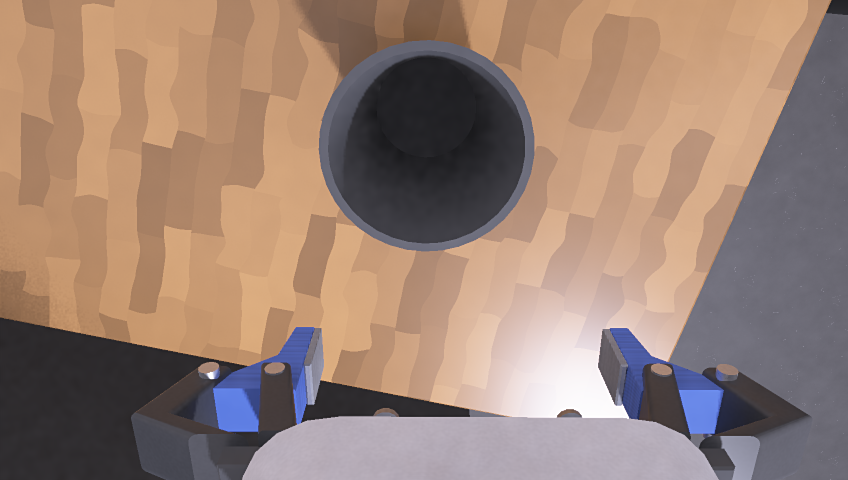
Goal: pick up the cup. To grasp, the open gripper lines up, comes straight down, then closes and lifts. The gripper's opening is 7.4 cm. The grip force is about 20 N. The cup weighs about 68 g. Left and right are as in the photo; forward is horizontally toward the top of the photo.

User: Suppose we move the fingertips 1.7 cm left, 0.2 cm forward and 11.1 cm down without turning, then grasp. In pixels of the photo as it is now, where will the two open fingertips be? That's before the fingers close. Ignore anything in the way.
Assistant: [320, 202] and [494, 202]

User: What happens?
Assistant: A finger hits the cup on the way in.
